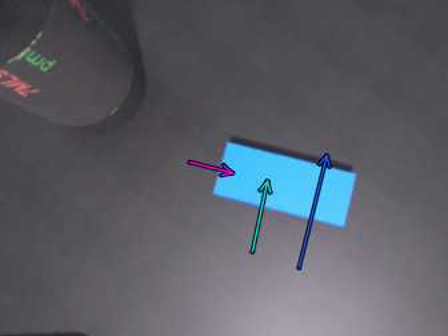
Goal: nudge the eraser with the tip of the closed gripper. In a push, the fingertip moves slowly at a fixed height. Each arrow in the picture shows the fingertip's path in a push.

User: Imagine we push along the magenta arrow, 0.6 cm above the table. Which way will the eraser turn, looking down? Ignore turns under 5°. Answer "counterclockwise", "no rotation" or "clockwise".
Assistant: no rotation
